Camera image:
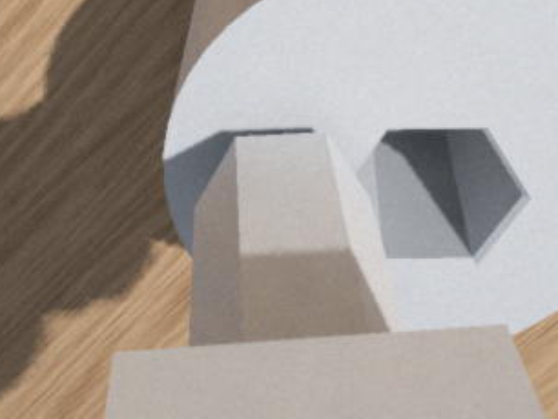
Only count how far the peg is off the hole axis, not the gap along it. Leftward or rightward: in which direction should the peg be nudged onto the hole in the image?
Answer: Rightward
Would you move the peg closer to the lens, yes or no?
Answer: No
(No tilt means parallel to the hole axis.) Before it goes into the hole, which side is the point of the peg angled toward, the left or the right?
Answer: It's angled toward the left.
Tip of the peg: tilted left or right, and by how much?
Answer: Left by 5°
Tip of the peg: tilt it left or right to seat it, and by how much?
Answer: Right by 5°
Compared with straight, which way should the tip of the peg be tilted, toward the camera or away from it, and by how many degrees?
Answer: Toward the camera, 7°
